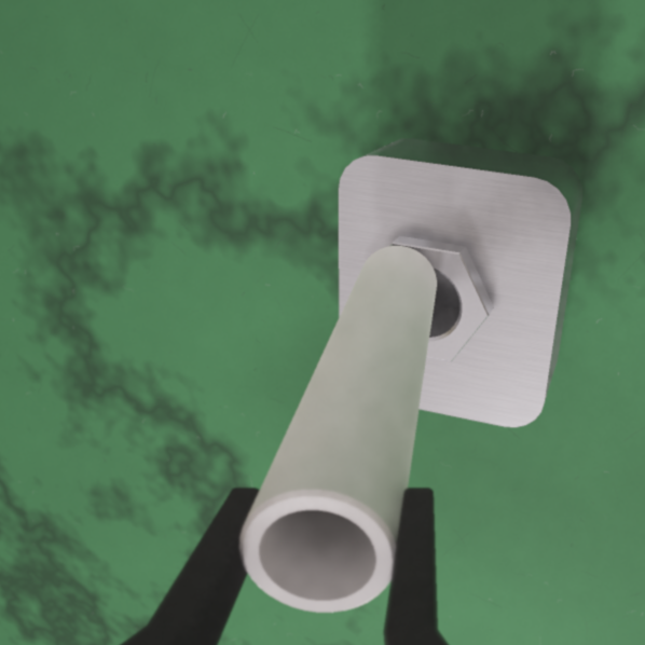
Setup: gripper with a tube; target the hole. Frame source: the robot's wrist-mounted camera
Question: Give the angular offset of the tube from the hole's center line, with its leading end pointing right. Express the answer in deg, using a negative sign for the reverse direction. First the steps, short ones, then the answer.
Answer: Leading end at (398, 282)
50 mm back along its center line: (377, 354)
If it were straight, that would be at (327, 354)
The difference has a component of 47.9 px right
At about 3.99 px/mm, that's 47.9 / 3.99 = 12.0 mm
Its rear end leans asin(12.0 / 50) = 14° that way, so its leading end points left
Answer: -14
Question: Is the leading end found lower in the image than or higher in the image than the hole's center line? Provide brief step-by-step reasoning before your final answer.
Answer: Leading end at (398, 282), hole at (422, 304)
Gap along the axis ≈ 2.9 mm
Pushed straight in, it lands at (401, 279)
Its miss has a component of 22.8 px up in the image
Scale that way ≈ 3.08 px/mm
Offset = 22.8 / 3.08 = 7.4 mm
Answer: Higher
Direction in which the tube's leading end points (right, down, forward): [0.00, -0.42, 0.91]
